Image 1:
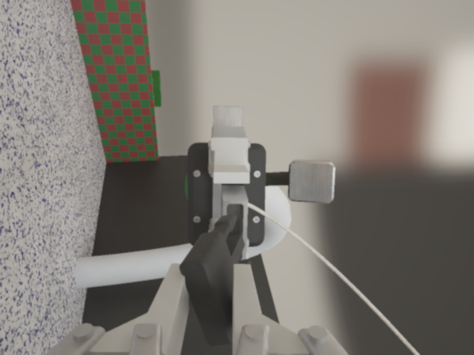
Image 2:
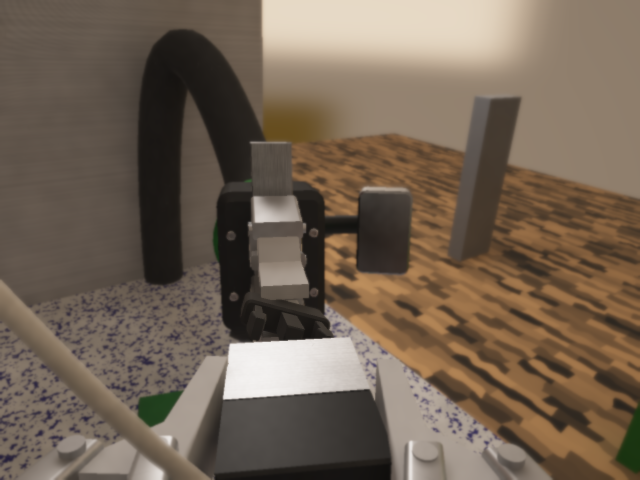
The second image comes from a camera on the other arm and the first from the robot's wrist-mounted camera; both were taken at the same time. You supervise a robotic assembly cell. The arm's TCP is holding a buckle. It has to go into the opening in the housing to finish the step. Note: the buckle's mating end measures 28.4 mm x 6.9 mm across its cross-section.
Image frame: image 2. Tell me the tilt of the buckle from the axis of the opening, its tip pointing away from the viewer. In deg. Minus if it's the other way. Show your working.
Tip at (293, 338)
30 mm back along its center line: (285, 320)
If it were straight, that would be at (287, 299)
The difference has a component of 18.9 px away from the viewer
At about 2.47 px/mm, that's 18.9 / 2.47 = 7.7 mm
Its tail end leans asin(7.7 / 30) = 15° that way, so its tip points toward the viewer
So: -15
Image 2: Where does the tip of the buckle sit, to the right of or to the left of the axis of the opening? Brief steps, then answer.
Tip at (293, 338), opening at (291, 358)
Gap along the axis ≈ 11.7 mm
Pushed straight in, it lands at (296, 358)
Its miss has a component of 4.9 px to the right
Scale that way ≈ 3.53 px/mm
Offset = 4.9 / 3.53 = 1.4 mm
So: Right
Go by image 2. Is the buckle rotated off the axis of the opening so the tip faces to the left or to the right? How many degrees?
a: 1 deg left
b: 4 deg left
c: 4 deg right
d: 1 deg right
c
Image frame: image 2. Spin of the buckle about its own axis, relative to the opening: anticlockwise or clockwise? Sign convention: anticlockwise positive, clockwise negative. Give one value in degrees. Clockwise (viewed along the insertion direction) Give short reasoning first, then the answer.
Across its tip, its midline runs from (252, 328) to (332, 348)
Matched to the opening, that would run from (251, 341) to (334, 335)
So it's rolled about 18° anticlockwise
So: +18
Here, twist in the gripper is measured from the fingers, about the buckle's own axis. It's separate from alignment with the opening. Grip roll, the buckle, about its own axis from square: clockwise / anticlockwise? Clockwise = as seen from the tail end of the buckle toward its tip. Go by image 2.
Anticlockwise
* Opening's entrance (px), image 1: (234, 232)
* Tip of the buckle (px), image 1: (236, 240)
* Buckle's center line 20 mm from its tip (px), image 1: (226, 262)
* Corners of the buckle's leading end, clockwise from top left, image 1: (221, 216), (235, 213), (251, 263), (237, 266)
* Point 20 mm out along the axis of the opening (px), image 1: (237, 251)
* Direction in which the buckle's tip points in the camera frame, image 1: [0.21, -0.27, 0.94]
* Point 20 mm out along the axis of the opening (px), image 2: (287, 326)
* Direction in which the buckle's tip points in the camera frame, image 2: [0.16, 0.02, -0.99]
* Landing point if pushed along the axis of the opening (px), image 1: (235, 230)
